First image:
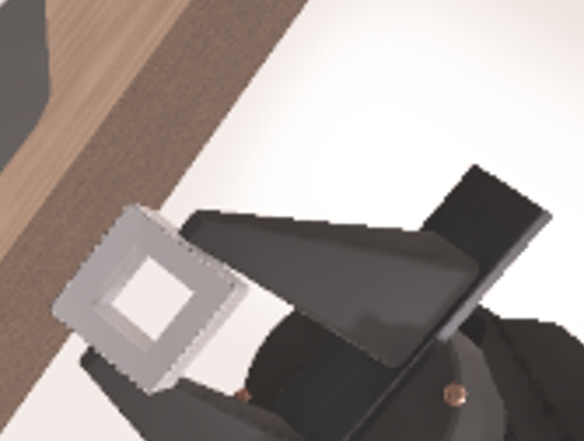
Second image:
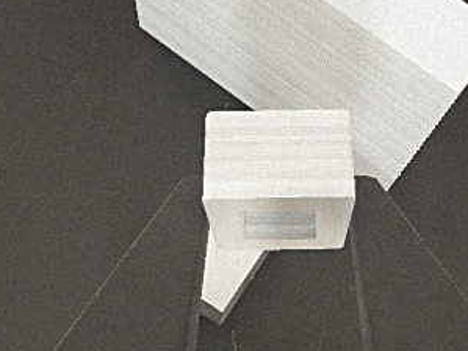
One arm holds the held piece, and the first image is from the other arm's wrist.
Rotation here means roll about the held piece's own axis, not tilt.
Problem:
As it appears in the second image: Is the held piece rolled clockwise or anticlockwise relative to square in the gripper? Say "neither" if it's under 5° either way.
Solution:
neither

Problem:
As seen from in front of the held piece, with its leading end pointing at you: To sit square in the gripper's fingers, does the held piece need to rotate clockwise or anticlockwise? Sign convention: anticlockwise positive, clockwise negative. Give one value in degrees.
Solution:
1
